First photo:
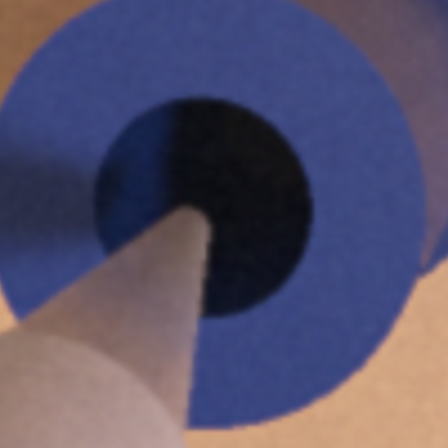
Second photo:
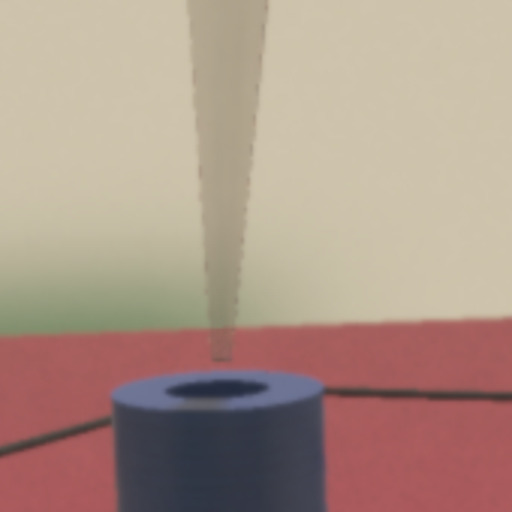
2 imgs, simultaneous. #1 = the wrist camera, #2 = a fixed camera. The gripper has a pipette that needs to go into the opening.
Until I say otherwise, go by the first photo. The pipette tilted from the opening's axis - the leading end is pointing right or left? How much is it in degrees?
Left, 1°
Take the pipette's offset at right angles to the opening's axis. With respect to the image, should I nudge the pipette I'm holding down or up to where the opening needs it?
up
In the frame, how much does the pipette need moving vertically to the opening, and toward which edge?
0.6 mm, toward the top edge
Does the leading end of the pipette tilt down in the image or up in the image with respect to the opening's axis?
Up
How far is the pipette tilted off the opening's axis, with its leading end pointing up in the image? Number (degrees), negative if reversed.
3
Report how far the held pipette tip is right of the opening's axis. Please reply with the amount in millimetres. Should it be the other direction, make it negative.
-0.4
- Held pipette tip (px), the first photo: [187, 229]
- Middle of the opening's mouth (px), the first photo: [203, 208]
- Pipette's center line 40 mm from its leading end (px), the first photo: [74, 419]
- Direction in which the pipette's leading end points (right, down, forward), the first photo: [0.01, -0.34, 0.94]
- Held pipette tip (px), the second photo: [221, 360]
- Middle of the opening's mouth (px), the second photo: [217, 389]
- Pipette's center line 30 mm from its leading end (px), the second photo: [226, 72]
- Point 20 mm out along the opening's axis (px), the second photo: [209, 200]
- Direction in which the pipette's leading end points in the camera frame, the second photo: [-0.02, 0.98, 0.18]
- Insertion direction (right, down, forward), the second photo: [0.04, 0.98, 0.18]
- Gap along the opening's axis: 3.2 mm
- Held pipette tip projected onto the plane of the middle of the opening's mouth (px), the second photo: [222, 390]
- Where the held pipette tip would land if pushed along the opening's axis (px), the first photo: [195, 221]
